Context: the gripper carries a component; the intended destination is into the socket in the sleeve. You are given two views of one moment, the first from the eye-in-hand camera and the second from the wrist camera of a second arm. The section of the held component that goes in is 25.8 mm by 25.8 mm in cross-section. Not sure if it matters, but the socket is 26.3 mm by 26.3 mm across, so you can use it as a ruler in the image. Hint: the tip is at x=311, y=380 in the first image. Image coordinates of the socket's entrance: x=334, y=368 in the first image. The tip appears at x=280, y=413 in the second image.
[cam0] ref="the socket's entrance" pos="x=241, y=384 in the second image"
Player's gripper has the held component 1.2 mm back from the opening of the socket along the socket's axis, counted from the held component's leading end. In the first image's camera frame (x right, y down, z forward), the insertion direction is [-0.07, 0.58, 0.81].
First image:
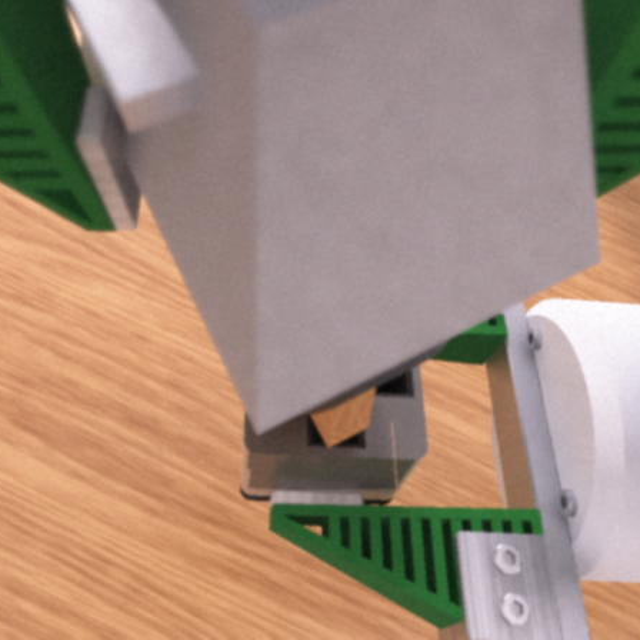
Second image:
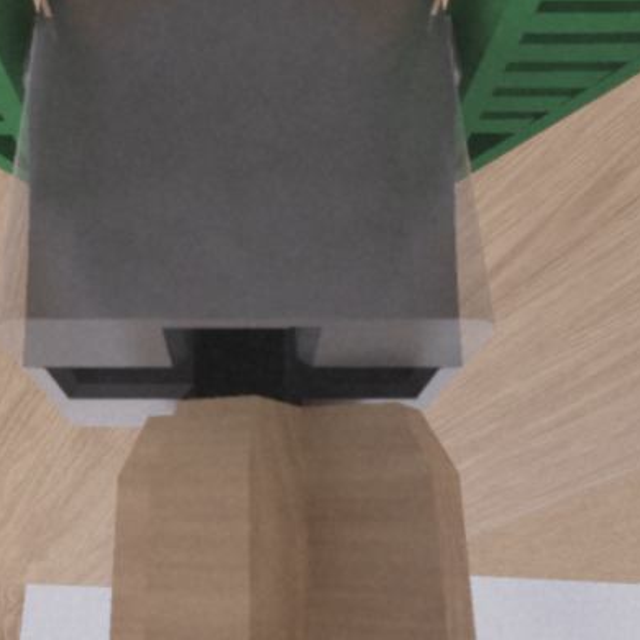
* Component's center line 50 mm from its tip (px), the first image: x=309, y=216
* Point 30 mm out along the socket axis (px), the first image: x=360, y=285
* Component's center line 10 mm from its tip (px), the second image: x=283, y=552
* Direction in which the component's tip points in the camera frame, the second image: [0.00, -0.91, 0.41]
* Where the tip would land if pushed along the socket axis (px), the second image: x=279, y=397
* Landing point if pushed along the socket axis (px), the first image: x=311, y=383
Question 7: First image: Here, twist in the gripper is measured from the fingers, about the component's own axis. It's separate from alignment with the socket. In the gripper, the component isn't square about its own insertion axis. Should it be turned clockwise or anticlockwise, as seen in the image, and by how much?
clockwise, 27°
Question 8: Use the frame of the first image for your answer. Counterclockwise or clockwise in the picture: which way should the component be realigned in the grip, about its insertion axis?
clockwise
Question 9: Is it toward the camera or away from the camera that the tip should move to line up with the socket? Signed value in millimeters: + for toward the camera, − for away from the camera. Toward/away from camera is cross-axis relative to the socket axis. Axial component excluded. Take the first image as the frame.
-4.1
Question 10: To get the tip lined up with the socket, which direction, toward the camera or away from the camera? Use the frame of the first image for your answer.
Away
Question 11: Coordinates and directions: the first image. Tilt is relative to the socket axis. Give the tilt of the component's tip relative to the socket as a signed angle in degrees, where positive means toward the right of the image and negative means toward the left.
+6°
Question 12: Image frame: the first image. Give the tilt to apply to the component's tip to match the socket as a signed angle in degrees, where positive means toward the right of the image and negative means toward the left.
-6°
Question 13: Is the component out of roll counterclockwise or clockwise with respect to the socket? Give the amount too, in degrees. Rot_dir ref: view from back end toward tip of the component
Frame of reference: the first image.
Counterclockwise, 27 degrees
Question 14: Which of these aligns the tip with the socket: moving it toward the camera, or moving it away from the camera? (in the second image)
Toward
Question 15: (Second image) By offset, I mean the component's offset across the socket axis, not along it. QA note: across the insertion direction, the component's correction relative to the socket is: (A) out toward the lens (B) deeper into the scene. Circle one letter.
A
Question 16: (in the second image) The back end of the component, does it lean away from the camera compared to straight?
Yes
